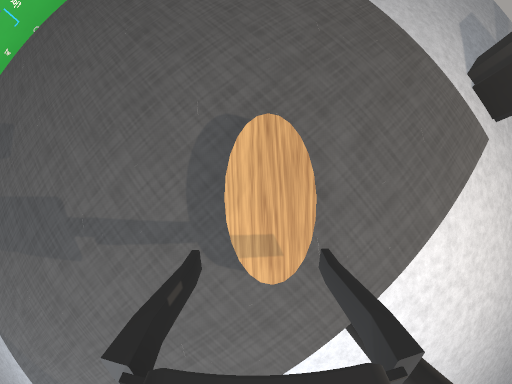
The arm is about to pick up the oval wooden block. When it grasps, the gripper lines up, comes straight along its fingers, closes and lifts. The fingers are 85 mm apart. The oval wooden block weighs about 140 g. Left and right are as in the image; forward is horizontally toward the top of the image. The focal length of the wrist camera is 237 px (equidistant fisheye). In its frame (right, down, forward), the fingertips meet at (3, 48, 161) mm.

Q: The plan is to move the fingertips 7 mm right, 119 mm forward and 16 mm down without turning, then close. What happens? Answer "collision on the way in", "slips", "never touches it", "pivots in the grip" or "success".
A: never touches it

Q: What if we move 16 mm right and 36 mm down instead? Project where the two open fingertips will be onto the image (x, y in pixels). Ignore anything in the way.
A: (228, 252) and (326, 249)
